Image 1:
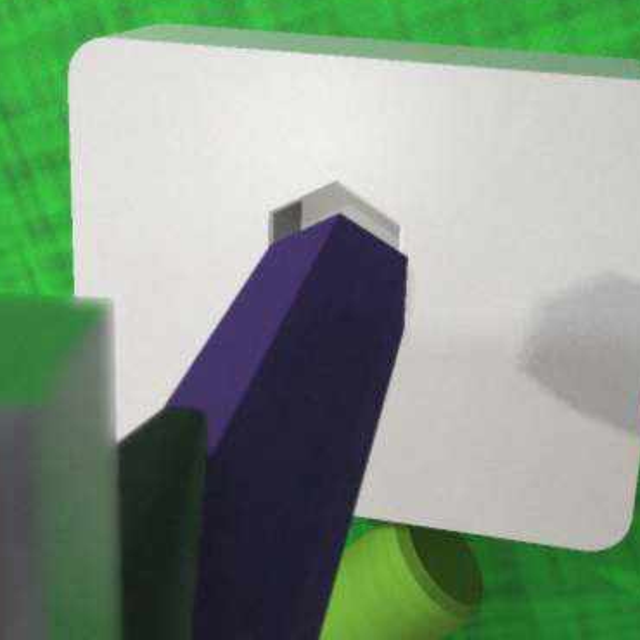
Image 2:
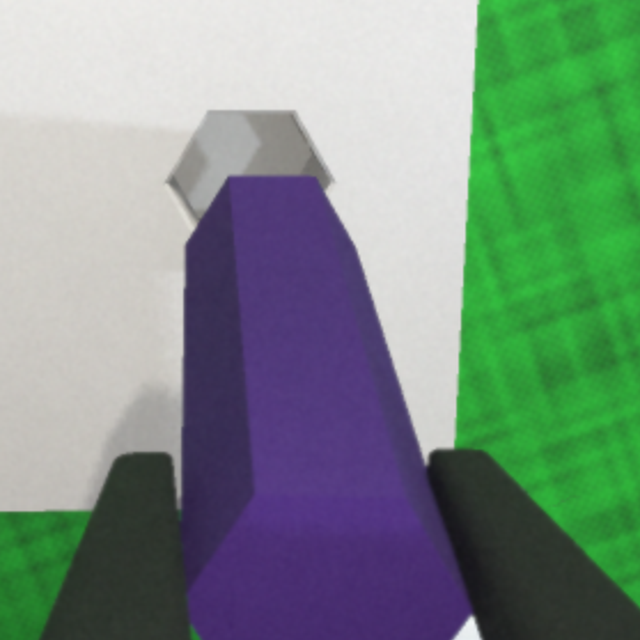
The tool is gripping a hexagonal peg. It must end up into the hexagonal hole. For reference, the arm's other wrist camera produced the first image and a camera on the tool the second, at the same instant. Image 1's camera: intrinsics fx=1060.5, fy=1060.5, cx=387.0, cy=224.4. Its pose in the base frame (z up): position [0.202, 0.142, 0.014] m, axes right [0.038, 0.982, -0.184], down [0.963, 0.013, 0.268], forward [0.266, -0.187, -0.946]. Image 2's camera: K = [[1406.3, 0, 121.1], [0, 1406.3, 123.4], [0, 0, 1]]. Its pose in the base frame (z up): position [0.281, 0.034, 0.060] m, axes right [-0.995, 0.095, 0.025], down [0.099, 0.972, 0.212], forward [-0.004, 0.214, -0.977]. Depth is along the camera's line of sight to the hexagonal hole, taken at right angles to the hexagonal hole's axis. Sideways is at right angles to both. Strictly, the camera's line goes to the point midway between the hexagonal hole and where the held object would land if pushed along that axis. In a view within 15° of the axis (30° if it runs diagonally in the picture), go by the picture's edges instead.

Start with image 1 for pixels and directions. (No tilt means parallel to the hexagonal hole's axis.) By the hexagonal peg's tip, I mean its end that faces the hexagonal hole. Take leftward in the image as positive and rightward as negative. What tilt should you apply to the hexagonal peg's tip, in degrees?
-2.8°
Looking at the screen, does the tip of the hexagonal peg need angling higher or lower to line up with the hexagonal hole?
Lower
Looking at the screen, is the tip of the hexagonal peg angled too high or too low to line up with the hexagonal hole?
Too high
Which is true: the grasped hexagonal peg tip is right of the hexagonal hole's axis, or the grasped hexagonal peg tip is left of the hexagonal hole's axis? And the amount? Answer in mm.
Right, 5.1 mm
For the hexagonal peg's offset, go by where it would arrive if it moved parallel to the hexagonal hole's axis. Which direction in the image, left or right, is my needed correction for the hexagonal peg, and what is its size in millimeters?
Left, 5.1 mm
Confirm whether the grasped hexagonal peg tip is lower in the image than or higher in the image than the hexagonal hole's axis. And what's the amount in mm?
Higher, 0.8 mm
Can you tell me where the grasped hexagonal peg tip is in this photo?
(337, 287)
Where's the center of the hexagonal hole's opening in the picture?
(333, 256)
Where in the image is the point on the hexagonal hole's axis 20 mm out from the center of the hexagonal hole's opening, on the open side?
(306, 292)
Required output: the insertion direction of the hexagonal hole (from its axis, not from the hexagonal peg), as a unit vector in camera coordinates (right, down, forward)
[0.18, -0.27, 0.95]
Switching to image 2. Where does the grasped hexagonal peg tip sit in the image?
(270, 246)
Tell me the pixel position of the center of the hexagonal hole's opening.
(250, 184)
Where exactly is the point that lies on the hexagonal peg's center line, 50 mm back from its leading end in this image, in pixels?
(292, 390)
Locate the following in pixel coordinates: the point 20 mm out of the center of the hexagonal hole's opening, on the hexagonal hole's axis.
(265, 217)
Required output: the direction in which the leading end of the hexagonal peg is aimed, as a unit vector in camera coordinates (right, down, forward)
[0.05, -0.26, 0.96]
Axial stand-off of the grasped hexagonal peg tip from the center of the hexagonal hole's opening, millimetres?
18.7 mm
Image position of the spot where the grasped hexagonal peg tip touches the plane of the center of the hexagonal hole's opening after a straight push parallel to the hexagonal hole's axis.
(255, 213)
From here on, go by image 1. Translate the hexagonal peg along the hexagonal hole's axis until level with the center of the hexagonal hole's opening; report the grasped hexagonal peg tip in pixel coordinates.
(361, 254)
